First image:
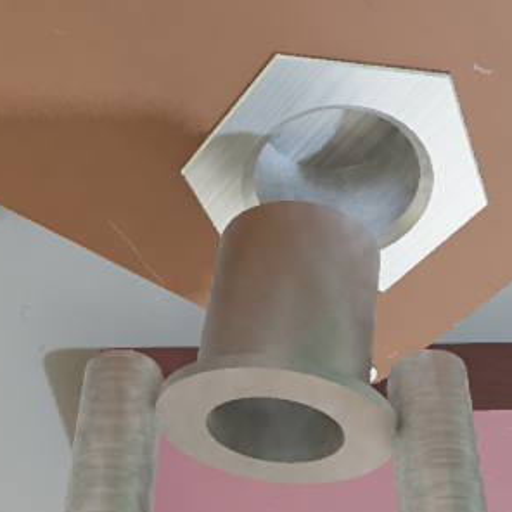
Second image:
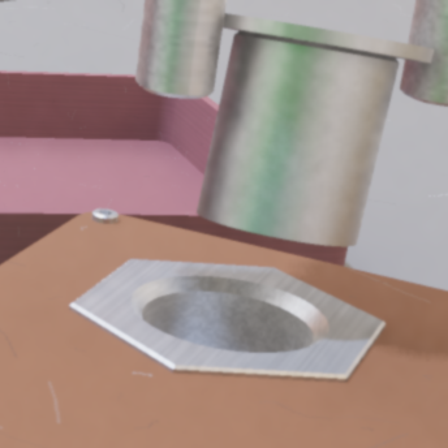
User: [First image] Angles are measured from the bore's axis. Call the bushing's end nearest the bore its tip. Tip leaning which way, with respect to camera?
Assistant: Toward the camera.
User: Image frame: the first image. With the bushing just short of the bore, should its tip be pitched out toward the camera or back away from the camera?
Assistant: Back away from the camera
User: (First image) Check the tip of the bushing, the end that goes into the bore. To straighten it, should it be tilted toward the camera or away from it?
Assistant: Away from it
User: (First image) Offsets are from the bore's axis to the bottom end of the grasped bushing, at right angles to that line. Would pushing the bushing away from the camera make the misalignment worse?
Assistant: Yes
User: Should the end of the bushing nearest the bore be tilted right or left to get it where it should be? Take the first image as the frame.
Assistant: left
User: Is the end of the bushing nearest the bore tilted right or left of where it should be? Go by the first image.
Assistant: right
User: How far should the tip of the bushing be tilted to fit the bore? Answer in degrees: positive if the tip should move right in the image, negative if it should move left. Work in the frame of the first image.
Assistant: -8°
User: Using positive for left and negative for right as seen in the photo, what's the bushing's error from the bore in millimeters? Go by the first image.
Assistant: +6.4 mm
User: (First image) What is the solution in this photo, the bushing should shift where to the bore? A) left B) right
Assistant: B
